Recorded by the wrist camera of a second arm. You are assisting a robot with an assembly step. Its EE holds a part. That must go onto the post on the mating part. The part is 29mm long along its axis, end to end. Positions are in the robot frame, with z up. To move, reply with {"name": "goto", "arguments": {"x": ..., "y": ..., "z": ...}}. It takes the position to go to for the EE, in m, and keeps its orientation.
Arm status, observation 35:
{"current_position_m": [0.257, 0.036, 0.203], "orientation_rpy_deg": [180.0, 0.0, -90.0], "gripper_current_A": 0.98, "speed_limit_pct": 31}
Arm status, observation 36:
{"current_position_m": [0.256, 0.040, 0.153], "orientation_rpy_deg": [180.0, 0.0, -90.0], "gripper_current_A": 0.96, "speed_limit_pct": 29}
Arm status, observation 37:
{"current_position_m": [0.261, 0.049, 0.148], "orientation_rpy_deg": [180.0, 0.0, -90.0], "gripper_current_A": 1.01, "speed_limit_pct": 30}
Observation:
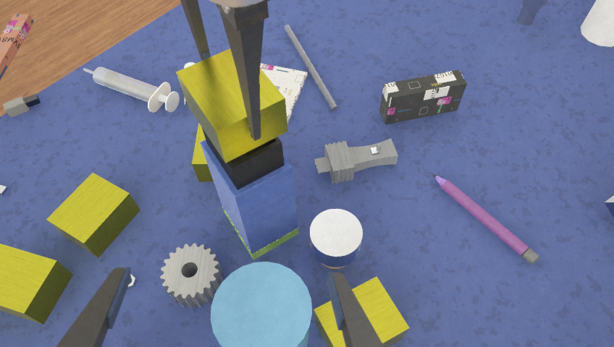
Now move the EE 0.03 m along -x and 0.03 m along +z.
{"name": "goto", "arguments": {"x": 0.231, "y": 0.049, "z": 0.178}}
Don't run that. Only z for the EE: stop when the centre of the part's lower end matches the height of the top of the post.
{"name": "goto", "arguments": {"x": 0.261, "y": 0.049, "z": 0.136}}
